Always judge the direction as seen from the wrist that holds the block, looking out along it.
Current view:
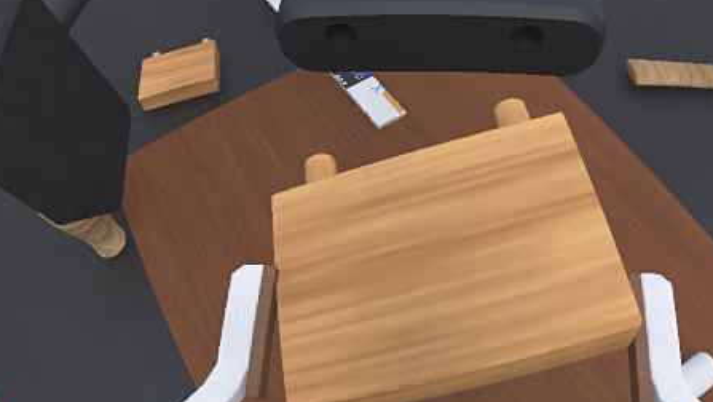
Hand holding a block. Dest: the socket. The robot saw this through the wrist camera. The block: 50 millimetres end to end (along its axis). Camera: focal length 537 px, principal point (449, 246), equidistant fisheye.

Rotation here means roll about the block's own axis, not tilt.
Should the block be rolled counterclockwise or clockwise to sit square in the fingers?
clockwise
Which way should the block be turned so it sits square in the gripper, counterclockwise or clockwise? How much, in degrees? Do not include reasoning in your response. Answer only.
11° clockwise
